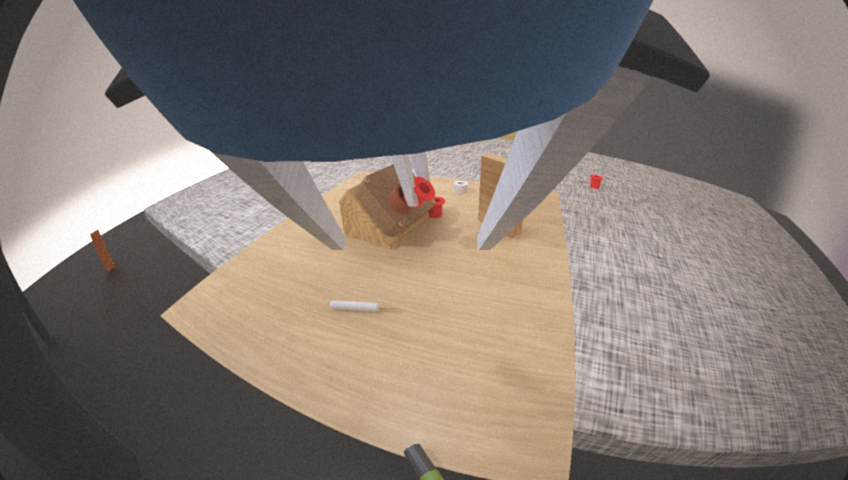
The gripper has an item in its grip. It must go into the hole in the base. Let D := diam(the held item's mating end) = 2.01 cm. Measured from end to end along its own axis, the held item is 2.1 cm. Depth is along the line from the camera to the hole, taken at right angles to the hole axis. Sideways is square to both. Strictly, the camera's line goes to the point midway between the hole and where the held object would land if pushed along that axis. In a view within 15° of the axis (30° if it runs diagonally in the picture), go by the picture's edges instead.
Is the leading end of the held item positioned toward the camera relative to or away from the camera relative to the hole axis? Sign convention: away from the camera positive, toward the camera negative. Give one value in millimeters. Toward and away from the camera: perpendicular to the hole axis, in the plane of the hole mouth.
-6.1
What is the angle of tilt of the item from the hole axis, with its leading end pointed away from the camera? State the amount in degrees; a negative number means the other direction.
0
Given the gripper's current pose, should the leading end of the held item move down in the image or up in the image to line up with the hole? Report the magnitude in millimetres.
Up, 6.7 mm
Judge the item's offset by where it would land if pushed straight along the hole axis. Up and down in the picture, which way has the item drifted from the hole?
Down
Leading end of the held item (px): (412, 199)
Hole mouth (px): (407, 194)
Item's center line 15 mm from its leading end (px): (420, 191)
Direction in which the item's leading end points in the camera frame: [-0.58, 0.44, 0.68]
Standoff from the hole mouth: 5.0 mm
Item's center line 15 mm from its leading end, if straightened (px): (420, 191)
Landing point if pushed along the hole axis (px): (409, 201)
